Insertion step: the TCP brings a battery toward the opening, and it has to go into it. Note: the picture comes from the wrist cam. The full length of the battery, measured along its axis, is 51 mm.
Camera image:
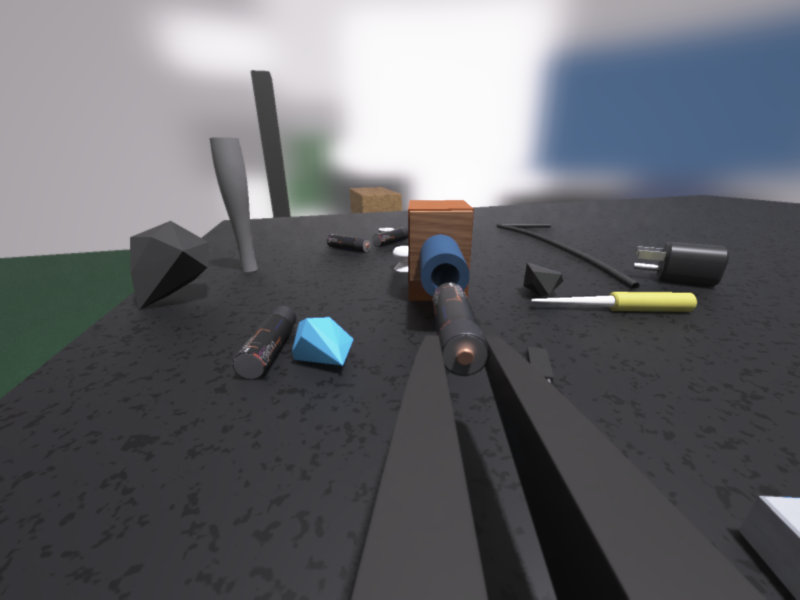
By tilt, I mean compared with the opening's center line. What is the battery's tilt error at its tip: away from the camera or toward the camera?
The tip is off by 3° away from the camera.
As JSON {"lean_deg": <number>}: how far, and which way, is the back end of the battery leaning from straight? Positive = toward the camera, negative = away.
{"lean_deg": 3}
